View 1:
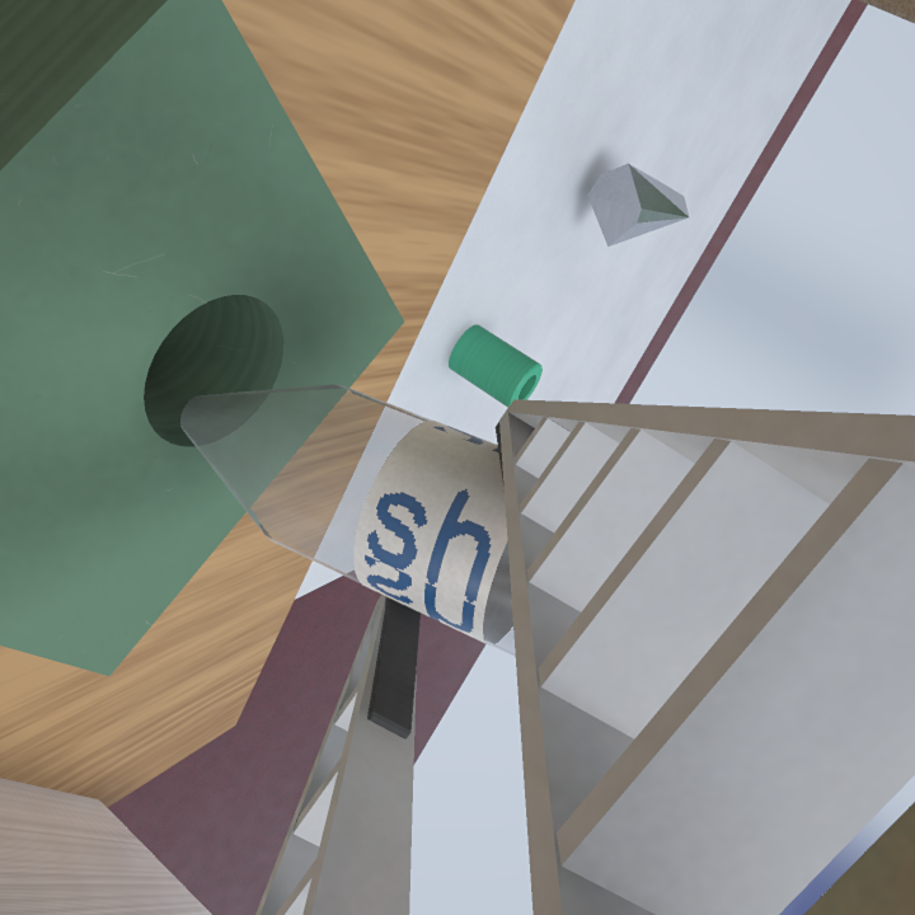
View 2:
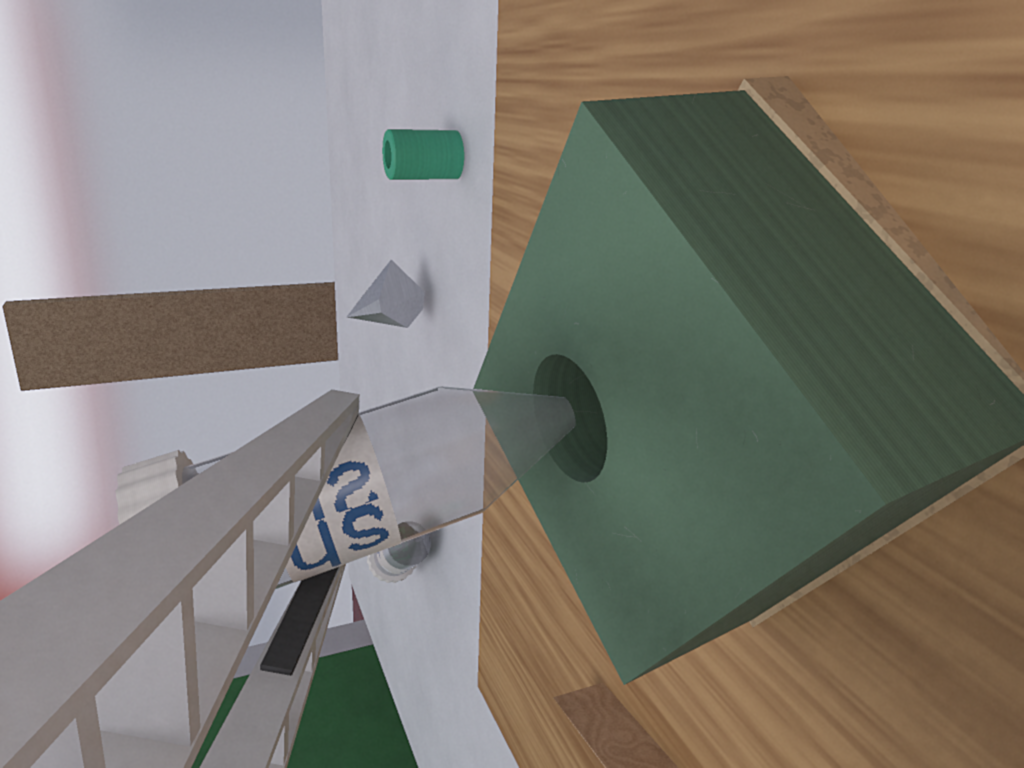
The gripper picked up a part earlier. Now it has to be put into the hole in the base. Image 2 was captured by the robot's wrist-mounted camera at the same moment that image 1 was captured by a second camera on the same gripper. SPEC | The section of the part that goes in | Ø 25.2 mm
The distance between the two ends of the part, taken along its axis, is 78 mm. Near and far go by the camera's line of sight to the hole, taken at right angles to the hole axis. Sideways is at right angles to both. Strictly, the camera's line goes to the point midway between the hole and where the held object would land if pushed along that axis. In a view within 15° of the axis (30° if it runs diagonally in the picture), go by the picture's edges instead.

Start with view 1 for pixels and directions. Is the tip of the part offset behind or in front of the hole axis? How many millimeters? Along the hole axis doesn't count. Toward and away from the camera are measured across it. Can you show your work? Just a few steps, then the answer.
View 1: tip at (195, 414), hole at (218, 373)
View 2: tip at (568, 412), hole at (567, 418)
Let g be the gap along the axis, d the offset away from view 1's camera, and s the offset downward in view 1
s ≈ 7.5 mm
In view 1 it looks 1.0 mm out along the axis: 0.75 g + 0.66 d - 0.02 s = 1.0
In view 2 it looks -1.2 mm across the axis (down is positive): -0.88 d - 0.48 s = -1.2
Solving: g = 3.9 mm, d = -2.7 mm
Answer: 2.7 mm in front
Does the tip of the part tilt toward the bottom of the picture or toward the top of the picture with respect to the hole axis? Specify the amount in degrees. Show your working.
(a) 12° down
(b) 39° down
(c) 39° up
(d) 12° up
Tip at (195, 414)
50 mm back along its center line: (474, 534)
If it were straight, that would be at (429, 594)
The difference has a component of 74.9 px toward the top of the picture
At about 7.48 px/mm, that's 74.9 / 7.48 = 10.0 mm
Its back end leans asin(10.0 / 50) = 12° that way, so its tip points toward the bottom of the picture
Answer: a
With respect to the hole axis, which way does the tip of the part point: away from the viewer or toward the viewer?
Toward
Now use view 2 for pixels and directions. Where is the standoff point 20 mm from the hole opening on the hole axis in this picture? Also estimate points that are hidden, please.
(483, 443)
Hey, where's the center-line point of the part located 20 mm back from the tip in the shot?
(473, 444)
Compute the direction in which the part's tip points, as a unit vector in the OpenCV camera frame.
[0.92, -0.30, 0.26]
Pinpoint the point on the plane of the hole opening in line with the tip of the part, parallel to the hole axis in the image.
(585, 407)
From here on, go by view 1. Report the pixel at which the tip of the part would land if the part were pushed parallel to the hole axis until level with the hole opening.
(179, 402)
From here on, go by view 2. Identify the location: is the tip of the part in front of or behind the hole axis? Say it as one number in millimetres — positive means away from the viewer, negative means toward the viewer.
-7.9
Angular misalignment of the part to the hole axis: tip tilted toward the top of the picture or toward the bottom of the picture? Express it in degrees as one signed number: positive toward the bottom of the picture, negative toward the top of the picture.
-2
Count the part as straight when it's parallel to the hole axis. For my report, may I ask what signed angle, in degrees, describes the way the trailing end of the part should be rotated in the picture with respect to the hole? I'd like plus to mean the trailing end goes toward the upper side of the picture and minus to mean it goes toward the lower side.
+2°
